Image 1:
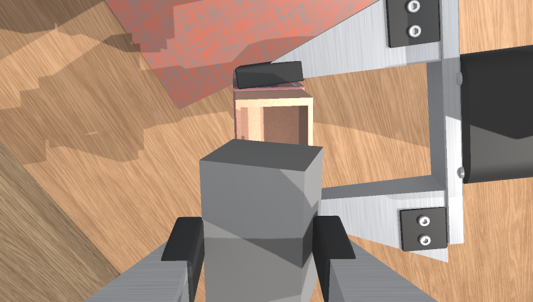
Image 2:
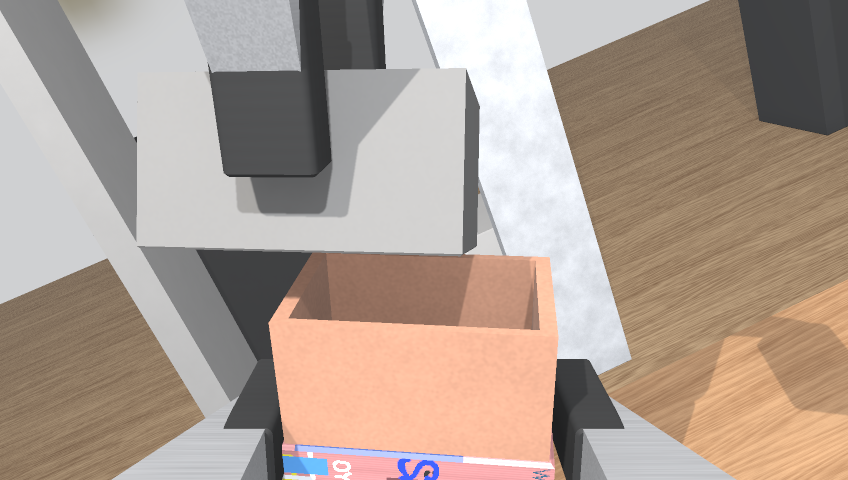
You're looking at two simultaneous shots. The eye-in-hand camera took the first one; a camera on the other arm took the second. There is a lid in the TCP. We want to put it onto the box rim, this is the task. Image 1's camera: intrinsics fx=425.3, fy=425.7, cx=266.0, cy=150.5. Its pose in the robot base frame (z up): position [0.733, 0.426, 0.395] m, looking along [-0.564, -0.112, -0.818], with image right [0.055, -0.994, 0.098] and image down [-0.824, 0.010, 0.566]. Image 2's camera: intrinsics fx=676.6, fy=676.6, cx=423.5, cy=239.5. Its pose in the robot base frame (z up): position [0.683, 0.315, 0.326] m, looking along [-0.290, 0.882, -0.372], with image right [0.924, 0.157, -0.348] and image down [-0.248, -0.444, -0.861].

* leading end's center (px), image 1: (276, 209)
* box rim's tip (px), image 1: (275, 160)
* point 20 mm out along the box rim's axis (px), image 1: (281, 179)
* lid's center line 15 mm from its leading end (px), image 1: (261, 228)
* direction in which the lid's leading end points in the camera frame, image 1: [0.32, -0.27, 0.91]
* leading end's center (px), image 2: (325, 247)
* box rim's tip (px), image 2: (420, 287)
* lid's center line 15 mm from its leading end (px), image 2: (326, 153)
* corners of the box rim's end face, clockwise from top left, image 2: (314, 249), (549, 257), (558, 336), (268, 322)
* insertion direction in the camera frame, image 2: [0.02, 0.91, 0.41]
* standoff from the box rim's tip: 6.2 mm
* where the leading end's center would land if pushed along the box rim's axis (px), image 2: (328, 282)
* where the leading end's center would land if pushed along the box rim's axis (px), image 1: (274, 202)
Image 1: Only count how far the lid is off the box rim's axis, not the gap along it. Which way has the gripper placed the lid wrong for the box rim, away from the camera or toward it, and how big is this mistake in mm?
Away from the camera, 14.7 mm.
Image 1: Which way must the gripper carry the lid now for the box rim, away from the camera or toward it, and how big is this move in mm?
Toward the camera, 14.7 mm.
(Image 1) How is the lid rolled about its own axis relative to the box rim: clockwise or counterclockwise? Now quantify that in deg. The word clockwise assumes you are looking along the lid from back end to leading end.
clockwise, 1 degree
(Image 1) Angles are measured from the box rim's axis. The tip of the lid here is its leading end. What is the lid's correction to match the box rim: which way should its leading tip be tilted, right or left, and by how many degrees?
Left, 22 degrees
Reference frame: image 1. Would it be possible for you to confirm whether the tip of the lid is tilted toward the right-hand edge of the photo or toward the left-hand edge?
It is tilted toward the right-hand edge.
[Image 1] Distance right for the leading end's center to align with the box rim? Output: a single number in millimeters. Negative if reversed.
+4.1
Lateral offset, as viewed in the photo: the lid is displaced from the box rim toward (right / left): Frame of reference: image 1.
Left
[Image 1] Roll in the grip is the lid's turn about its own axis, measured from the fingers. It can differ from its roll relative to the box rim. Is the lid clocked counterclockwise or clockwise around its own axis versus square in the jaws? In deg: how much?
0 degrees
